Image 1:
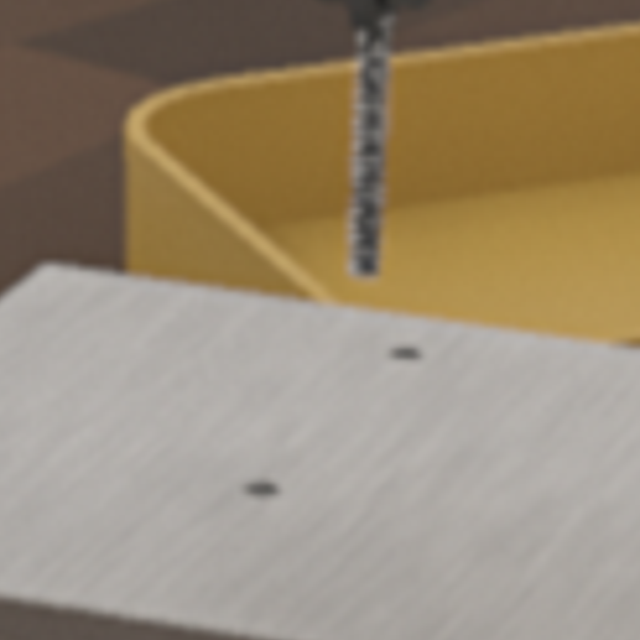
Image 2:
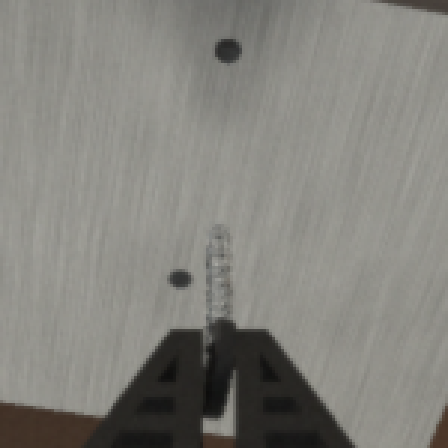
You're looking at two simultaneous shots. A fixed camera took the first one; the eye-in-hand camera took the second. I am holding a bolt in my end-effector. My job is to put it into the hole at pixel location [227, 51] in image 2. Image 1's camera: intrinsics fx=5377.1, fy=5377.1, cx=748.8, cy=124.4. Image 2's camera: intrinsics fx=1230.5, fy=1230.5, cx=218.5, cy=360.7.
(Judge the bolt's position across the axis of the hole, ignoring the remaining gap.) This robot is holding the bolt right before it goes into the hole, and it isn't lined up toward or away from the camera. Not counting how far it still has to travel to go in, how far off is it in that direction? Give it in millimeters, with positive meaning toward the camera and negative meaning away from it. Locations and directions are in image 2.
-22 mm
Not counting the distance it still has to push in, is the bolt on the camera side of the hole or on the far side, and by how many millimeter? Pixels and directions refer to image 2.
On the far side, 22 mm.
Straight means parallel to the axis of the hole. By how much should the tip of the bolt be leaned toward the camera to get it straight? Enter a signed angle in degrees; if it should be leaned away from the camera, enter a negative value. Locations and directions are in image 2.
5°
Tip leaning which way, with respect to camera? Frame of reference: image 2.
Away from the camera.
